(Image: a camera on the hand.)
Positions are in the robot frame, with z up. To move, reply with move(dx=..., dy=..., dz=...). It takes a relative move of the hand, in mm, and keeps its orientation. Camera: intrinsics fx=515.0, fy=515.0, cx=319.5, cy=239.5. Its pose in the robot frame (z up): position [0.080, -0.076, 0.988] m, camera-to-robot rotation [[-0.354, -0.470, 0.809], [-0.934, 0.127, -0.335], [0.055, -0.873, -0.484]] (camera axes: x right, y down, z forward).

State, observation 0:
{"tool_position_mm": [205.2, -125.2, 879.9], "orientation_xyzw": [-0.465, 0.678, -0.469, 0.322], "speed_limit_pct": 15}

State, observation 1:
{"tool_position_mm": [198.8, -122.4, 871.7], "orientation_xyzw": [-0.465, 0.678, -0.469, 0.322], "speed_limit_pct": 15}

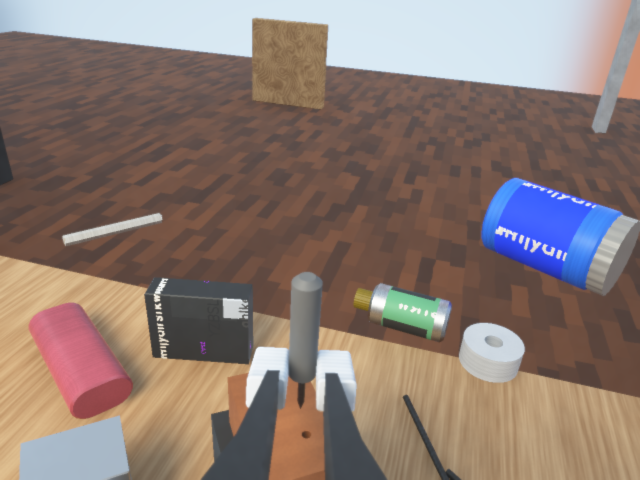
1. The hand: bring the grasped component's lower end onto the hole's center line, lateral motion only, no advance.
move(dx=-0.1, dy=-2.7, dz=0.0)
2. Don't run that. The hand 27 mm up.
move(dx=0.0, dy=0.0, dz=27.0)
